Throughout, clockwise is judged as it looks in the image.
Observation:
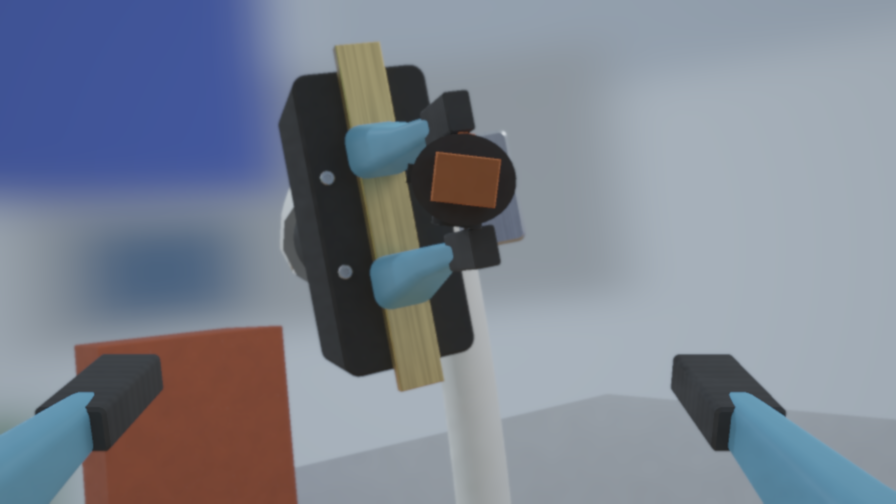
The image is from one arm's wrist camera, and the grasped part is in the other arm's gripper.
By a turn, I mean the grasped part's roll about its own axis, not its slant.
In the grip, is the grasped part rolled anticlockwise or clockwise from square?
clockwise
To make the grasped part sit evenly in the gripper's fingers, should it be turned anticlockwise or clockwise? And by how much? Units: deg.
17.4 degrees anticlockwise
